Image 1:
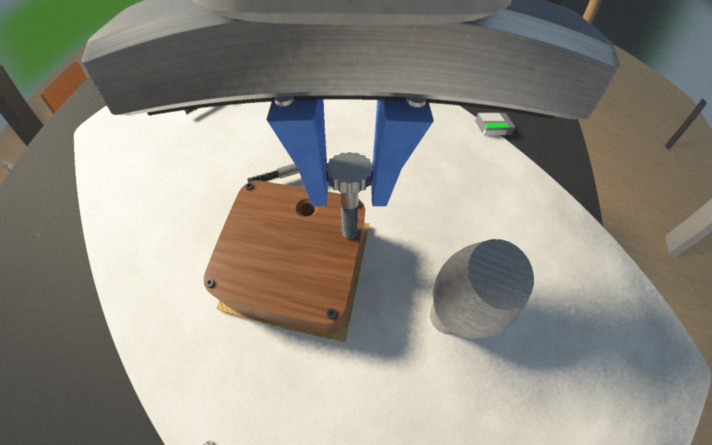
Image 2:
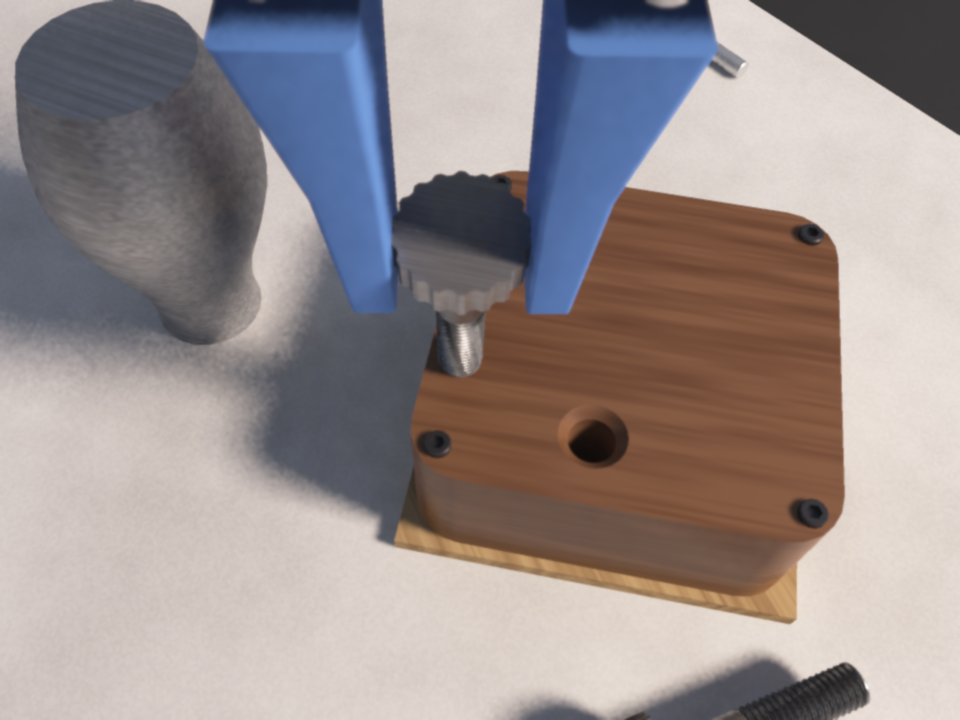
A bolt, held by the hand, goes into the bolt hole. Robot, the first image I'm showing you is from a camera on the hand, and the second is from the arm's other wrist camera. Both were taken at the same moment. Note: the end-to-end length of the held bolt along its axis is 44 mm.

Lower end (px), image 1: (349, 232)
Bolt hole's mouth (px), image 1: (306, 207)
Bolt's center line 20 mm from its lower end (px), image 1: (349, 206)
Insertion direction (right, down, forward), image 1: [-0.02, 0.50, 0.87]
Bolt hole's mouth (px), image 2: (593, 436)
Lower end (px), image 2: (460, 358)
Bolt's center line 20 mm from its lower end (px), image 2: (460, 309)
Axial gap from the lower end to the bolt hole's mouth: 0.7 mm
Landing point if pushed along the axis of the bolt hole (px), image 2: (460, 360)
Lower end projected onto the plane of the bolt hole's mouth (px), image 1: (349, 233)
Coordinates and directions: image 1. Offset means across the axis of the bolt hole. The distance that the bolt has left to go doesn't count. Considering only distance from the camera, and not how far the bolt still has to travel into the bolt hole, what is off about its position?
It is too close to the camera
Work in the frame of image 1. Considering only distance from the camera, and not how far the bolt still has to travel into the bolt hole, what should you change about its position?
Move it farther from the camera
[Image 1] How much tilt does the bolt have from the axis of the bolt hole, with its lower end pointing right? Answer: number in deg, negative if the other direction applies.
-1
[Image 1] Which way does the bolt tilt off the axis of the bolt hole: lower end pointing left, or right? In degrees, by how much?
1 degree left
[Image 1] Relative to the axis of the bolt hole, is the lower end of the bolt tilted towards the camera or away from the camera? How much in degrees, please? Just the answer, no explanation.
9 degrees towards
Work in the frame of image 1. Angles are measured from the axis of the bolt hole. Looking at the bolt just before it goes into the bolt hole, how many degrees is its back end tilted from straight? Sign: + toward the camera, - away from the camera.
-9°
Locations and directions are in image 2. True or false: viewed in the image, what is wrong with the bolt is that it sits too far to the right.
False
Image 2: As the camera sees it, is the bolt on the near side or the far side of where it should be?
the far side
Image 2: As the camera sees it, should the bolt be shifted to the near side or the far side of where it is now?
the near side
